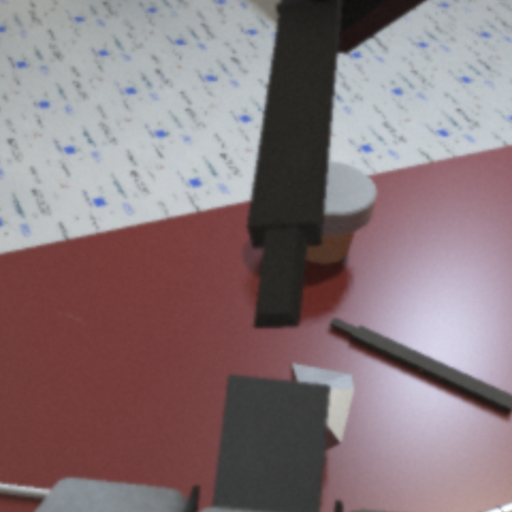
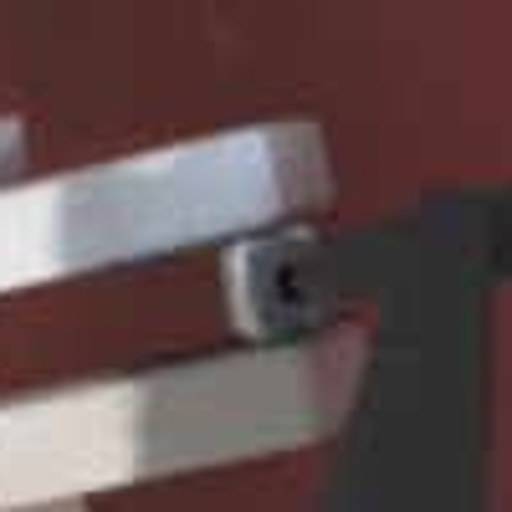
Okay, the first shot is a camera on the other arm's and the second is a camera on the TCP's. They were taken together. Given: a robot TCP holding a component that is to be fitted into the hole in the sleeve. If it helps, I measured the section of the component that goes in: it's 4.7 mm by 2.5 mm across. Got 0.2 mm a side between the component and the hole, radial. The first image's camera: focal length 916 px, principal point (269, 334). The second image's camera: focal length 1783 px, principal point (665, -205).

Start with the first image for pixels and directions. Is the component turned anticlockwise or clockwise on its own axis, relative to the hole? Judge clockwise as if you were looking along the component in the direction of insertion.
Clockwise

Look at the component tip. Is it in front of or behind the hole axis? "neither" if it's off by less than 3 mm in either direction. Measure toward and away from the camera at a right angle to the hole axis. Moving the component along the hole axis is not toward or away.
neither

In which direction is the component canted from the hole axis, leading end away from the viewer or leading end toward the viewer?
Toward

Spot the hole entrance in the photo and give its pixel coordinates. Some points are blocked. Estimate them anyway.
(278, 390)

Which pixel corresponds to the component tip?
(274, 320)

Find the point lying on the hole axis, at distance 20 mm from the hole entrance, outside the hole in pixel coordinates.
(297, 203)

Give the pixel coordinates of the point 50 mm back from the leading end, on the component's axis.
(310, 14)

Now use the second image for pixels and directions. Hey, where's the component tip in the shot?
(301, 272)

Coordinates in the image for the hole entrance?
(289, 283)

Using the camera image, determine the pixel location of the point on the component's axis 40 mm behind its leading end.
(459, 245)

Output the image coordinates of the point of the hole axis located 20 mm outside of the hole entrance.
(309, 284)

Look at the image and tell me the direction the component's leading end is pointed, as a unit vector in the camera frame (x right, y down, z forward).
[-0.54, 0.28, 0.79]

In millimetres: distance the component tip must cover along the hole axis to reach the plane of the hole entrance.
7.3 mm

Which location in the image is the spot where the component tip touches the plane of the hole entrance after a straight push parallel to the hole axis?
(294, 272)

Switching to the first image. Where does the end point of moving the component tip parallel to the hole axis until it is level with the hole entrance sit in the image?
(266, 391)

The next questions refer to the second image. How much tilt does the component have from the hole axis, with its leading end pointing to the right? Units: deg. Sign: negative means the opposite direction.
-15

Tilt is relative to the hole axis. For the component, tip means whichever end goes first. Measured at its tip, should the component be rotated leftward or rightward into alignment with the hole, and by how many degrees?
Rightward, 15°
